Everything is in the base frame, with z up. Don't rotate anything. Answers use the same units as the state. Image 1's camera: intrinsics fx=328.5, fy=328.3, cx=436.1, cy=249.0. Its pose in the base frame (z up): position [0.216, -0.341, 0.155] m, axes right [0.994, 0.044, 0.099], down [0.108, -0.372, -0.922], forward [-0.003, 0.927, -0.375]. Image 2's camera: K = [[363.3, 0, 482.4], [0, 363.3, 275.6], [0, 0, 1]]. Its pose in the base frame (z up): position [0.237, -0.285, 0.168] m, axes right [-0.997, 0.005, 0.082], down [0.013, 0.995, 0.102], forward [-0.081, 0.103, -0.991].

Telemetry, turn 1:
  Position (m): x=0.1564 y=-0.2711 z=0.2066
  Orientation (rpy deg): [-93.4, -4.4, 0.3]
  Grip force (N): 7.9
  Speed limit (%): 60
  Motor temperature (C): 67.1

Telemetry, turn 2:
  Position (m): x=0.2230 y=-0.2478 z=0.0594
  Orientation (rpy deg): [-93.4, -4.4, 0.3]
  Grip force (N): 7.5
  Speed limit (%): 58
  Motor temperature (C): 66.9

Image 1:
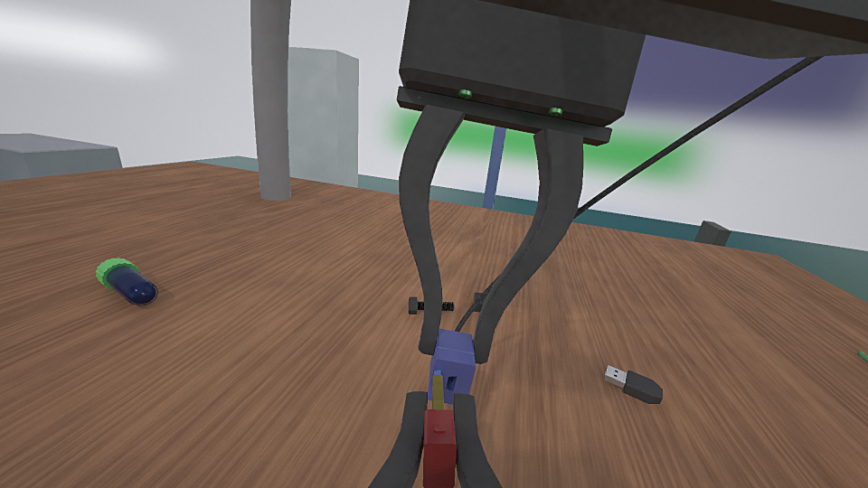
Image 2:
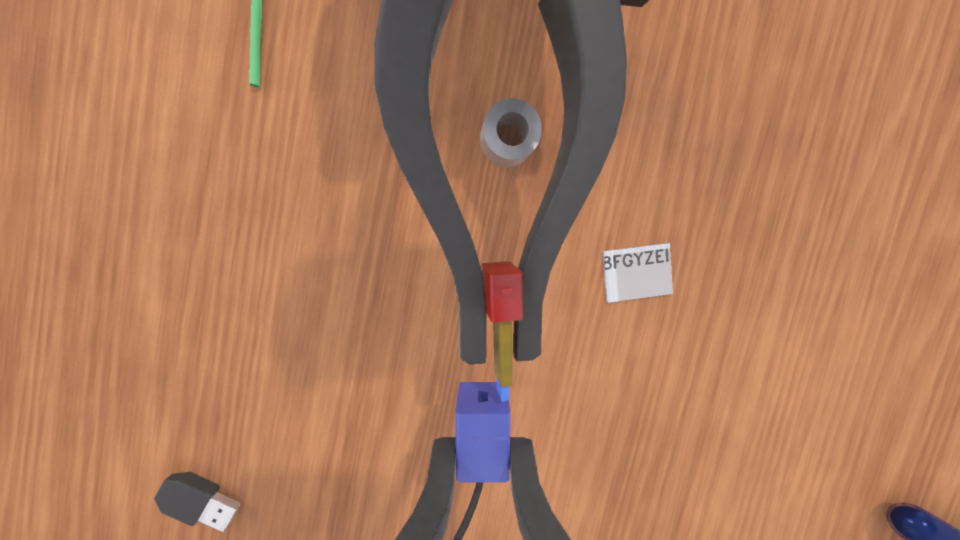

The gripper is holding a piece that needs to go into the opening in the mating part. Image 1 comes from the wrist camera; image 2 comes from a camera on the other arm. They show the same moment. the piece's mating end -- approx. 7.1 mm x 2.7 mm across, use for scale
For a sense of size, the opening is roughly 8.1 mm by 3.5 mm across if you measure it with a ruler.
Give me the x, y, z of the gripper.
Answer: x=0.2230 y=-0.2478 z=0.0594
